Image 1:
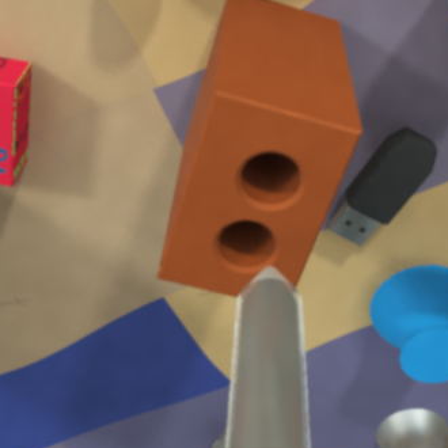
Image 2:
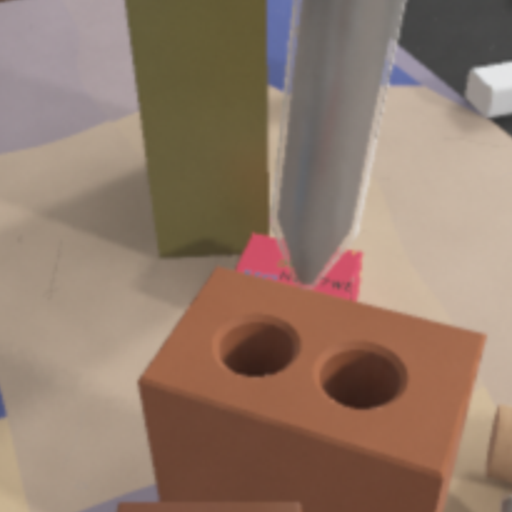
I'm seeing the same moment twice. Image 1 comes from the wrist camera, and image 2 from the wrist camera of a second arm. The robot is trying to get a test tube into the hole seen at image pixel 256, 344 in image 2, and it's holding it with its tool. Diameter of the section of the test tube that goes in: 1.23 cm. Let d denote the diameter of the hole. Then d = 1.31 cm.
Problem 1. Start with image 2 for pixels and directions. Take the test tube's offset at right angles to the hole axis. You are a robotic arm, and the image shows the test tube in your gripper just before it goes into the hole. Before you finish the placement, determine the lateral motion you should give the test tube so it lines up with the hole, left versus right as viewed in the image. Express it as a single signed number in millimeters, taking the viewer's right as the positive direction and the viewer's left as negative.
-7.7 mm

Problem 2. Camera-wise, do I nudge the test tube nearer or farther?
farther

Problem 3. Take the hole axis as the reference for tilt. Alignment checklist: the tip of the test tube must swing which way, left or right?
right

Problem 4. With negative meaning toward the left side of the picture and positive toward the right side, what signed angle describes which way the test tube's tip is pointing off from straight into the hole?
-5°

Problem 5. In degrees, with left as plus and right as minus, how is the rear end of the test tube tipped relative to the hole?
-5°
